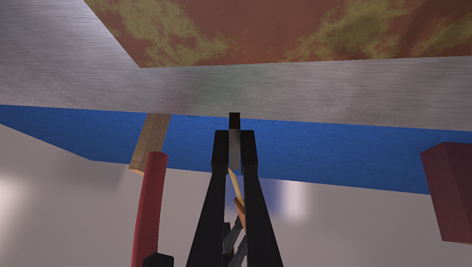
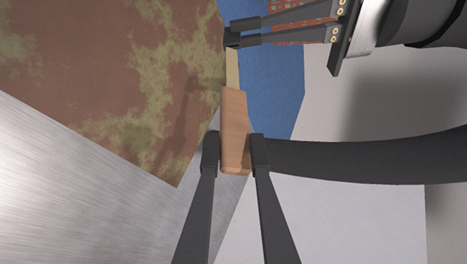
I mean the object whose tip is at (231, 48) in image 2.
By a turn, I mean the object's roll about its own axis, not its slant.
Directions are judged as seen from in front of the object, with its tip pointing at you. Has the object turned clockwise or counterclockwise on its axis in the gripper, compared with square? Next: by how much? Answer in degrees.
24° counterclockwise
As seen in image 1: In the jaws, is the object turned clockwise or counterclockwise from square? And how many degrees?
24° counterclockwise
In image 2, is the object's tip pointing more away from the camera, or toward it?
Away
